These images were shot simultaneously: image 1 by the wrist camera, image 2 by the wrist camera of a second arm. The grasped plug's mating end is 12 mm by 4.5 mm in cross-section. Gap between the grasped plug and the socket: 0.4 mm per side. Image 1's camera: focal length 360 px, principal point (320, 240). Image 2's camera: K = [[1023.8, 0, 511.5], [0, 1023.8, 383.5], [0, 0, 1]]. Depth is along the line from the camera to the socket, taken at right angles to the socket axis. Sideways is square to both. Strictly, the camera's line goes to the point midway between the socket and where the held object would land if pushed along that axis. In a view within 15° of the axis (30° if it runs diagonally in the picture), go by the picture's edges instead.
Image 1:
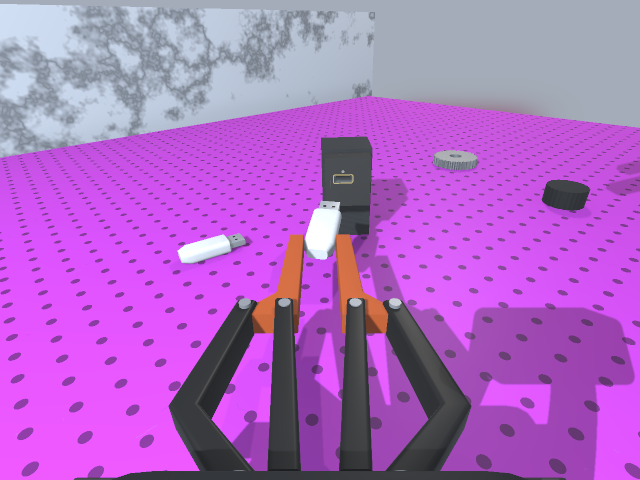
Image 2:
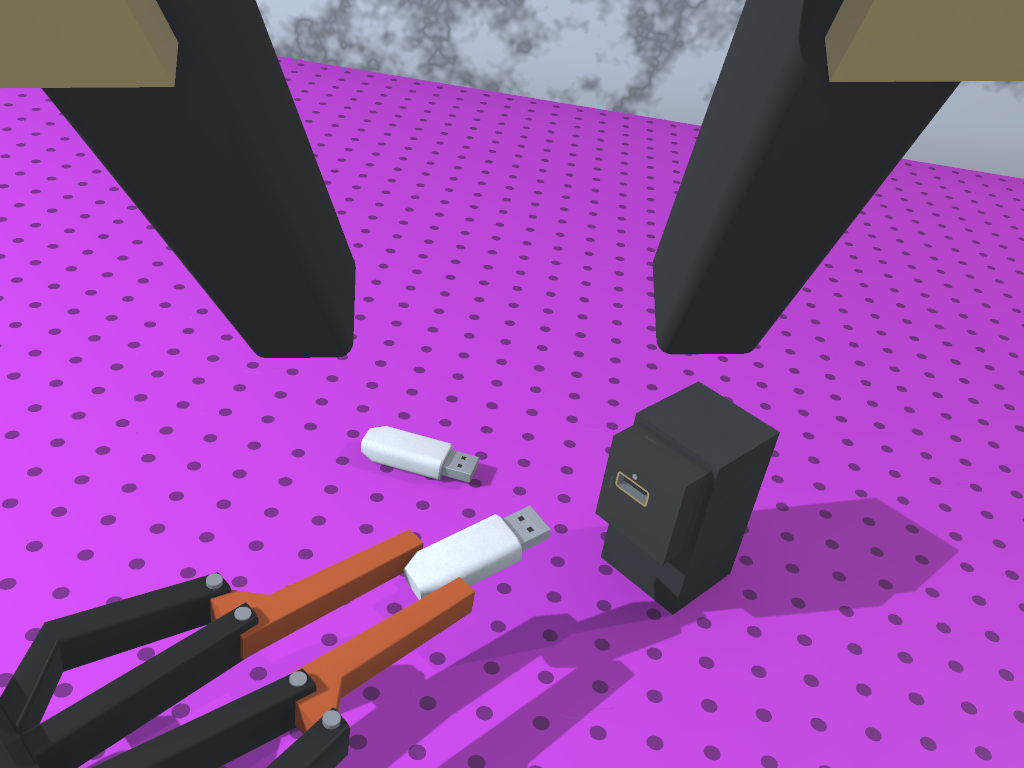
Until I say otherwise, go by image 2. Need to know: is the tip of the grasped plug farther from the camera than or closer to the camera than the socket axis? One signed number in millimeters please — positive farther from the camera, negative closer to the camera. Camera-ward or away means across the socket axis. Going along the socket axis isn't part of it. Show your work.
Image 2: tip at (540, 521), socket at (632, 488)
Image 1: tip at (330, 204), socket at (343, 179)
Let g be the gap along the axis, d the offset away from image 2's camera, and s the offset downward in image 2
s ≈ -5.7 mm
In image 2 it looks 30.7 mm out along the axis: 0.75 g + 0.66 d + 0.01 s = 30.7
In image 1 it looks -10.0 mm across the axis (right is positive): -0.68 d + 0.73 s = -10.0
Solving: g = 33.5 mm, d = 8.6 mm
=> 8.6

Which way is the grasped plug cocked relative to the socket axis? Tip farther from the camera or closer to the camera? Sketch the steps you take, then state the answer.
If it were straight, the grasped plug would be seen about 54° from end-on
It's seen about 68° from end-on
Its tail end leans 68 - 54 = 14° farther from the camera, so its tip points closer to the camera
=> Closer

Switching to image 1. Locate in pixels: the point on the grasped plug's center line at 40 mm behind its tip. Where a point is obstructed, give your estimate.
(319, 245)

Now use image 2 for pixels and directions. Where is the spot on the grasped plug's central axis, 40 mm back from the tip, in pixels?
(431, 574)

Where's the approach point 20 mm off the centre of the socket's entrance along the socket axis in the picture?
(591, 512)

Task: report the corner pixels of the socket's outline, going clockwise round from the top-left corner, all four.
(619, 472), (648, 493), (644, 505), (616, 484)

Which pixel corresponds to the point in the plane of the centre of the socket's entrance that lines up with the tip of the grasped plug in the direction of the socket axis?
(609, 482)

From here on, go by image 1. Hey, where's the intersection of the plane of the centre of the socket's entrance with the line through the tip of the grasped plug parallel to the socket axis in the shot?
(329, 184)
